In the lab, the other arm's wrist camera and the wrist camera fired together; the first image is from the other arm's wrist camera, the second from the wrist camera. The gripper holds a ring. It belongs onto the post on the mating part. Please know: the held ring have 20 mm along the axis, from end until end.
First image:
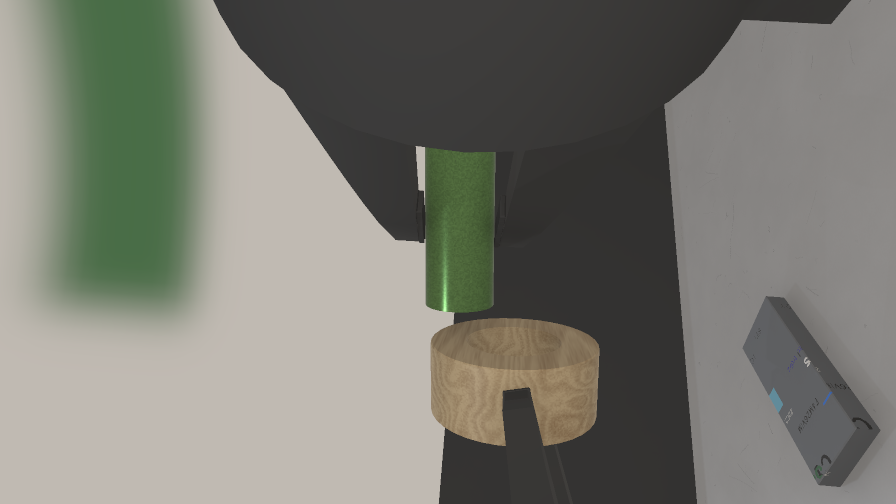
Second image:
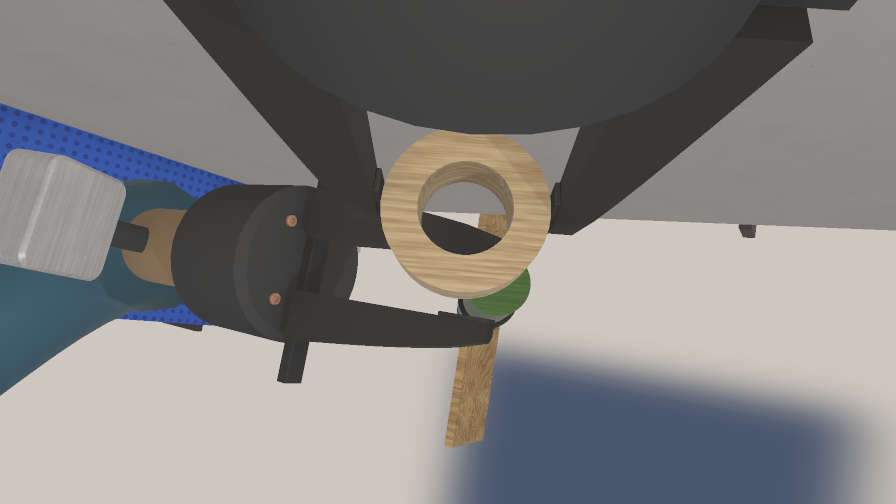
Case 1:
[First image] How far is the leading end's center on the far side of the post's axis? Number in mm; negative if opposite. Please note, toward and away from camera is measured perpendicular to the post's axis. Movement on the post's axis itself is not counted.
-12.9

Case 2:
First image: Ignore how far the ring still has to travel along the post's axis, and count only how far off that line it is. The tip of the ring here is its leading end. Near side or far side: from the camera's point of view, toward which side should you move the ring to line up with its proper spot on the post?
Far side
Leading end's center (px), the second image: (464, 223)
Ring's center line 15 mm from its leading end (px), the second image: (465, 211)
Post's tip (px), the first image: (459, 303)
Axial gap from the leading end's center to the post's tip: 7.1 mm

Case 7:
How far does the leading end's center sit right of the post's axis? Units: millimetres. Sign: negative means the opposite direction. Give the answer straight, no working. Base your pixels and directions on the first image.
16.0

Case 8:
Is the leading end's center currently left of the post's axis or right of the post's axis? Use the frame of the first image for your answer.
Right
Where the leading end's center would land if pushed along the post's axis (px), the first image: (514, 316)
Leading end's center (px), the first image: (513, 340)
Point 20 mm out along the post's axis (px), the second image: (503, 274)
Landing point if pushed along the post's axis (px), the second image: (463, 228)
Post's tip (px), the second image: (498, 282)
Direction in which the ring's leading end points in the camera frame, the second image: [0.01, 0.18, 0.98]
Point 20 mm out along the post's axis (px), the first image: (459, 366)
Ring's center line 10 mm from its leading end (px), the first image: (512, 374)

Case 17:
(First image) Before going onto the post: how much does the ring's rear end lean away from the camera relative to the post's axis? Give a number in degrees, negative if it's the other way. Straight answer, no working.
0
